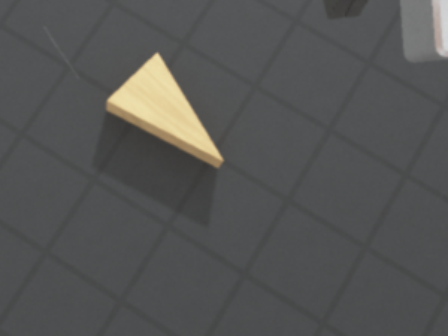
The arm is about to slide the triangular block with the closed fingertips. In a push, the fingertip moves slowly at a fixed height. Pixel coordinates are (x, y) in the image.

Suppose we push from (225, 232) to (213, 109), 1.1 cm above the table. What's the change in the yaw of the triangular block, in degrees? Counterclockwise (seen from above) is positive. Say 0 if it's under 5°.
50
